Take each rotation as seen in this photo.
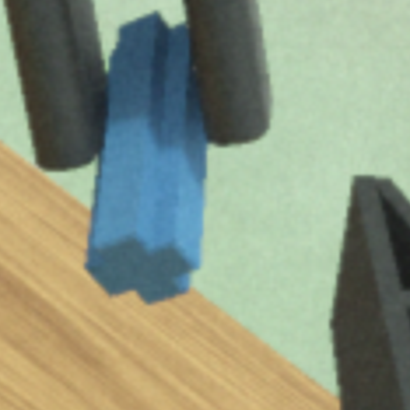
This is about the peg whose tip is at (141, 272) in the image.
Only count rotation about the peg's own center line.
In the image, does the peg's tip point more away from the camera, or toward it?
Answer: Toward
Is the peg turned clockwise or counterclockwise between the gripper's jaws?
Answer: Counterclockwise
